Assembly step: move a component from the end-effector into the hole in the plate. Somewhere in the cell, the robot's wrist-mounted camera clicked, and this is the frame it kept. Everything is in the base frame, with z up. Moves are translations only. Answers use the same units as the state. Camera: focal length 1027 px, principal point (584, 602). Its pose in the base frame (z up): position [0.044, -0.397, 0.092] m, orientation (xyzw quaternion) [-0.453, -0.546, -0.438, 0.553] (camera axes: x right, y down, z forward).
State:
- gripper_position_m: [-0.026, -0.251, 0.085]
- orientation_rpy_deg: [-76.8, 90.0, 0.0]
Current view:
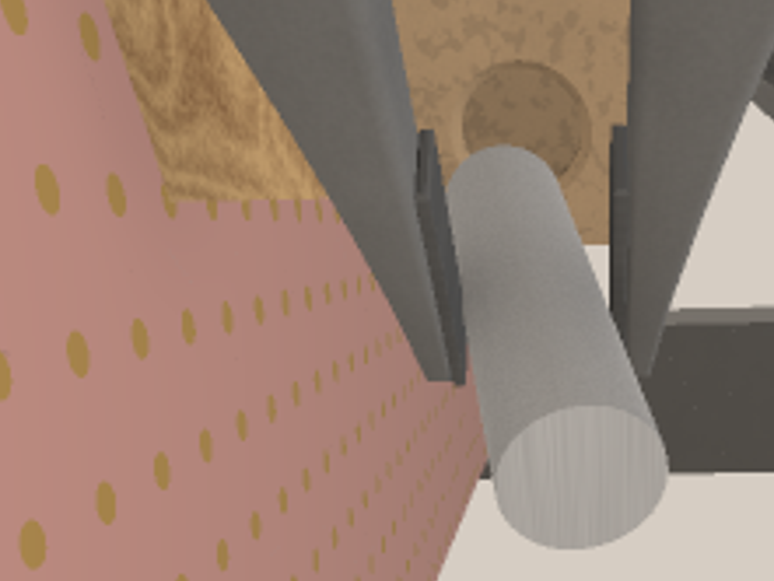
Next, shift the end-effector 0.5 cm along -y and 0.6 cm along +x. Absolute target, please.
[-0.020, -0.256, 0.085]
